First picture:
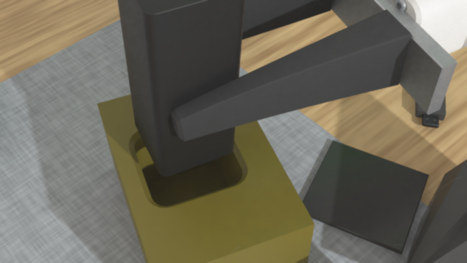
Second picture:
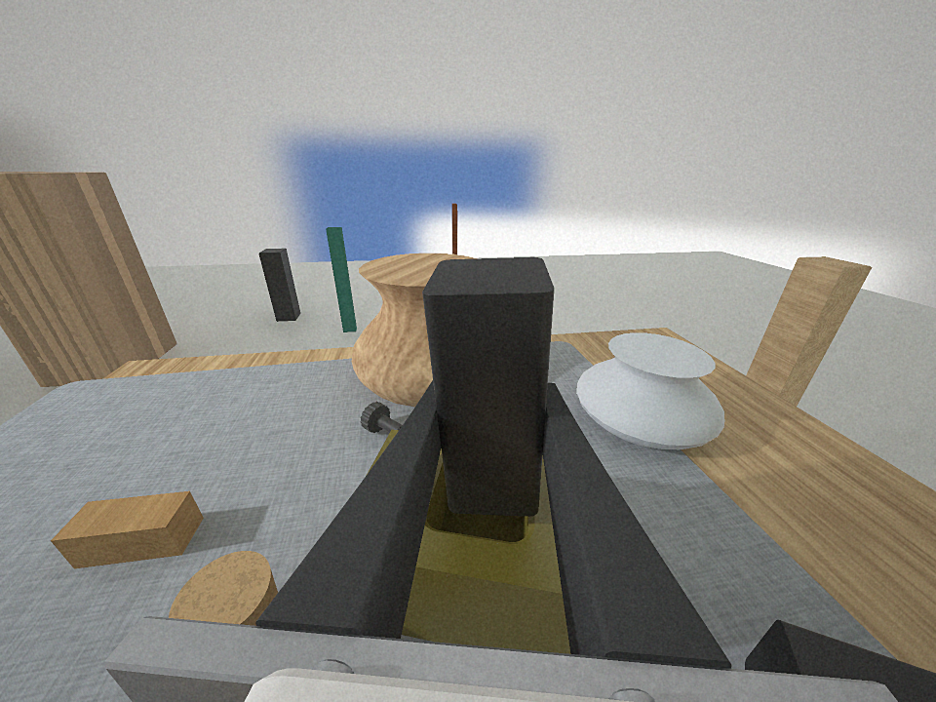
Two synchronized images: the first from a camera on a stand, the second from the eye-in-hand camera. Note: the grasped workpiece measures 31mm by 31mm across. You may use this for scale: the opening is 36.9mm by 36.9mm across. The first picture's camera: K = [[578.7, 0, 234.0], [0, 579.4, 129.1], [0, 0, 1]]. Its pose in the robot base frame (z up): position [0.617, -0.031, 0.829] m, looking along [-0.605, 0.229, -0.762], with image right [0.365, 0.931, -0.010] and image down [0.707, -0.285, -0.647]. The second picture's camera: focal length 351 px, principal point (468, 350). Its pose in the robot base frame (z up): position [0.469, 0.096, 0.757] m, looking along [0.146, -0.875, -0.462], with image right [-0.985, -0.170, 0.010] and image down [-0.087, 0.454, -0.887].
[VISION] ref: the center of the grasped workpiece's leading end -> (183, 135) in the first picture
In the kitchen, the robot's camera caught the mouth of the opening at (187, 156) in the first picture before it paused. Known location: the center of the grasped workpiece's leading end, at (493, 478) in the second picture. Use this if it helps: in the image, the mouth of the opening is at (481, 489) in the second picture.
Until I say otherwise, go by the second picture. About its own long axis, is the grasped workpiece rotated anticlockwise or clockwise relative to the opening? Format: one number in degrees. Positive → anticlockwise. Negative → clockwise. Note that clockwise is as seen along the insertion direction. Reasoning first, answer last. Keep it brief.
Across its bottom, its midline runs from (452, 476) to (535, 479)
Matched to the opening, that would run from (453, 473) to (535, 482)
So it's rolled about 5° anticlockwise
=> 5
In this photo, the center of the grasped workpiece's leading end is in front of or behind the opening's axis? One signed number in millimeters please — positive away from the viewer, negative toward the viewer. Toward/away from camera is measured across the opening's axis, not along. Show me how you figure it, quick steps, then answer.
The second picture: bottom at (493, 478), opening at (481, 489)
The first picture: bottom at (183, 135), opening at (187, 156)
Let g be the gap along the axis, d the offset away from the second picture's camera, and s the offset to the right in the second picture
s ≈ 4.5 mm
In the second picture it looks 4.1 mm out along the axis: 0.66 g + 0.75 d - 0.02 s = 4.1
In the first picture it looks -0.3 mm across the axis (right is positive): -0.95 d - 0.31 s = -0.3
Solving: g = 7.7 mm, d = -1.2 mm
=> -1.2
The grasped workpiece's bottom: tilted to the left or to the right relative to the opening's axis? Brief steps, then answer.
Bottom at (493, 478)
50 mm back along its center line: (491, 363)
If it were straight, that would be at (500, 360)
The difference has a component of 9.7 px to the left
At about 3.29 px/mm, that's 9.7 / 3.29 = 2.9 mm
Its top leans asin(2.9 / 50) = 3° that way, so its bottom points to the right
=> right
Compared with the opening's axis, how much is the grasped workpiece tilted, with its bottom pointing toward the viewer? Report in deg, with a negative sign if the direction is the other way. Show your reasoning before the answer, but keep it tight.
Bottom at (493, 478)
50 mm back along its center line: (491, 363)
If it were straight, that would be at (500, 360)
The difference has a component of 2.8 px toward the viewer
At about 1.6 px/mm, that's 2.8 / 1.6 = 1.7 mm
Its top leans asin(1.7 / 50) = 2° that way, so its bottom points away from the viewer
=> -2
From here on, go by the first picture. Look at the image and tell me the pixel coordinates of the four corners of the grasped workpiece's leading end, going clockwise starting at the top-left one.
(132, 119), (203, 96), (236, 151), (161, 179)
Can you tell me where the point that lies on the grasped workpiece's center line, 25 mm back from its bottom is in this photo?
(182, 92)
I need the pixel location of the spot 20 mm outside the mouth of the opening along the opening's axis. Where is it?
(183, 123)
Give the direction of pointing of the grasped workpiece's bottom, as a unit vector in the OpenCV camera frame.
[-0.05, 0.62, 0.79]
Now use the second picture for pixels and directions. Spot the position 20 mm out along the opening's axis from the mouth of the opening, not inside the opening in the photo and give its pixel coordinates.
(482, 449)
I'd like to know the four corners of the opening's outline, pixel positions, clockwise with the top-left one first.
(445, 449), (530, 460), (528, 541), (421, 523)
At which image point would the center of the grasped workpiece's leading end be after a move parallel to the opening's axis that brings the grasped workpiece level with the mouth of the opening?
(492, 492)
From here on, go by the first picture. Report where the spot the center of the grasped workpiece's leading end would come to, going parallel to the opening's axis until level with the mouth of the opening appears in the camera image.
(185, 147)
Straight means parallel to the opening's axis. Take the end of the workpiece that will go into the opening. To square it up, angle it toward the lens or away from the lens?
Toward the lens
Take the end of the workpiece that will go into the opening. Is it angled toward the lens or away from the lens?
Away from the lens
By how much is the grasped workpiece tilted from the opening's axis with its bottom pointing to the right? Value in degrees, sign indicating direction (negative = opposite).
-3
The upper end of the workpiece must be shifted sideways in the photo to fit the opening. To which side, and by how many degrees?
Left, 3°
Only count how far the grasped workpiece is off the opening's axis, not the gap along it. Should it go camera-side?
Yes.
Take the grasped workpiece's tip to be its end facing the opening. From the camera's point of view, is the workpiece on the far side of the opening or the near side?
The far side
